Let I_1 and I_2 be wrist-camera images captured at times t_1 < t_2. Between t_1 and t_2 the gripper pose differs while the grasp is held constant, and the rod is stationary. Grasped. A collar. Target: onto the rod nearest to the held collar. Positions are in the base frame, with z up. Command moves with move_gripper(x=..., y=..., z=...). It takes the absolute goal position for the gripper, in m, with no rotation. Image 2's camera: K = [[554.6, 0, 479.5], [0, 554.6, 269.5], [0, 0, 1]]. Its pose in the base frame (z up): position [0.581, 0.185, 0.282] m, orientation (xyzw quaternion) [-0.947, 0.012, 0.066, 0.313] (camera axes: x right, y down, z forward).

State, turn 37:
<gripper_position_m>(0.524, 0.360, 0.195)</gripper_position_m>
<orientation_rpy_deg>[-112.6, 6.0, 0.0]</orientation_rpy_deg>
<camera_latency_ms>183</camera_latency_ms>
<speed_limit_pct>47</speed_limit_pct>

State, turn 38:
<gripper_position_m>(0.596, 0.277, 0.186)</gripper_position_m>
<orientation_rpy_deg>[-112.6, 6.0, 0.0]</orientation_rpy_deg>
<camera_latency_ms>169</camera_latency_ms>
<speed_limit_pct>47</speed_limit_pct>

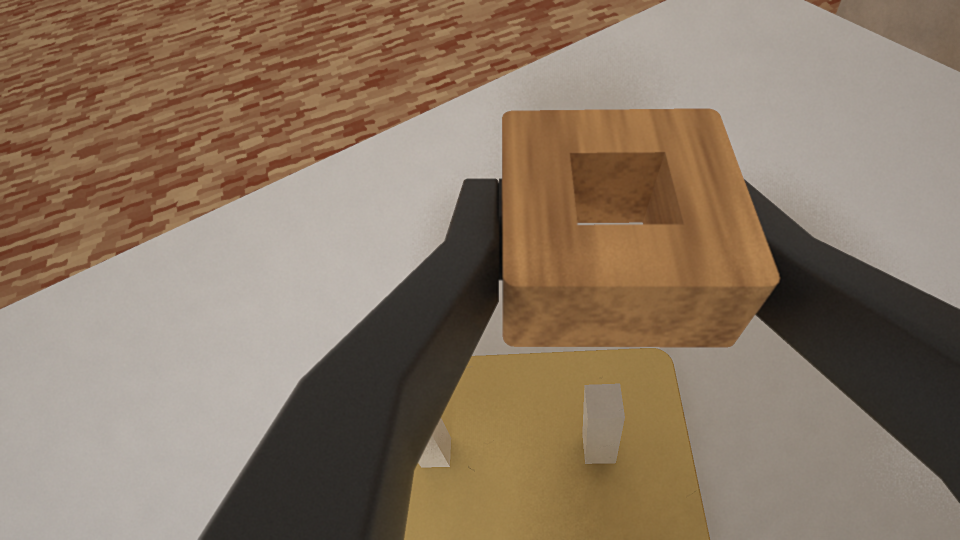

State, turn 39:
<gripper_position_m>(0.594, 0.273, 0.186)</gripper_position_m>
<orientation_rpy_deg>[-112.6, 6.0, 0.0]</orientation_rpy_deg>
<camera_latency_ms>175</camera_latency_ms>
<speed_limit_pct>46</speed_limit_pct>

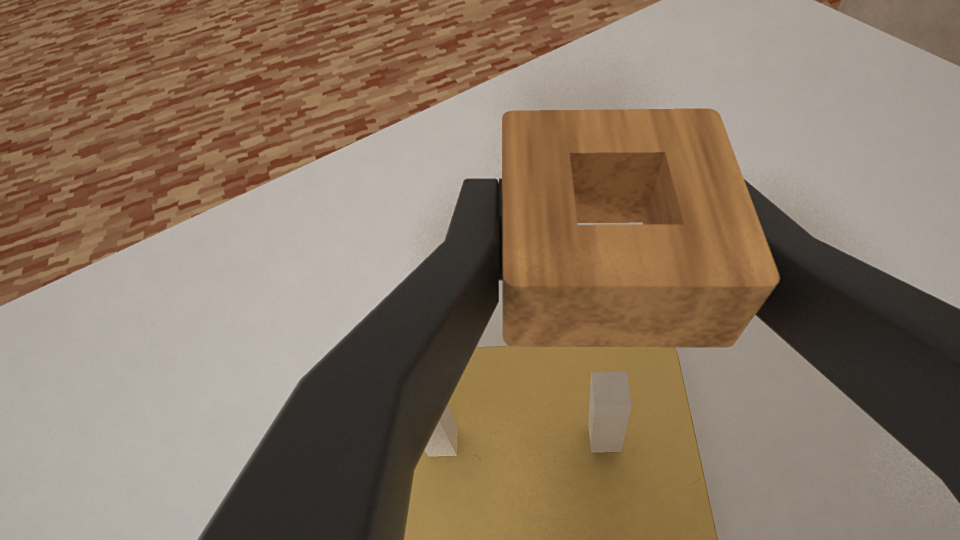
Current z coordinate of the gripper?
0.186 m

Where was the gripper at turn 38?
(0.596, 0.277, 0.186)

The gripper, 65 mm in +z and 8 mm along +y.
move_gripper(x=0.594, y=0.281, z=0.251)
